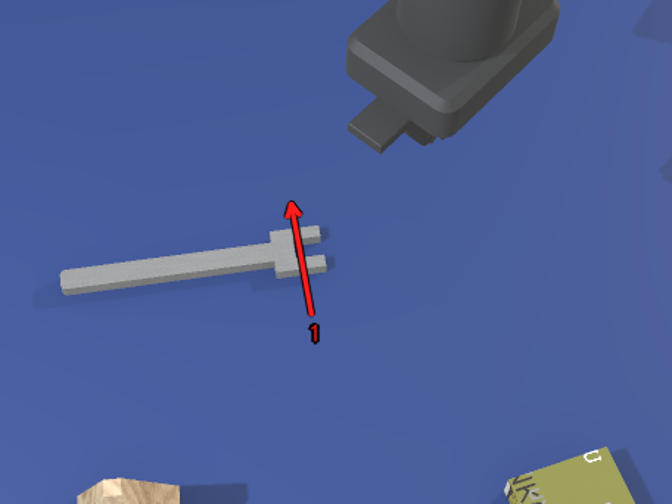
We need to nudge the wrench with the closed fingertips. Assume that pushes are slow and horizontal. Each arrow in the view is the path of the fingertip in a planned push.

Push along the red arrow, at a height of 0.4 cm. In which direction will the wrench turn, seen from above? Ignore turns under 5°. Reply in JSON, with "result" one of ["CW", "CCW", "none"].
{"result": "CCW"}
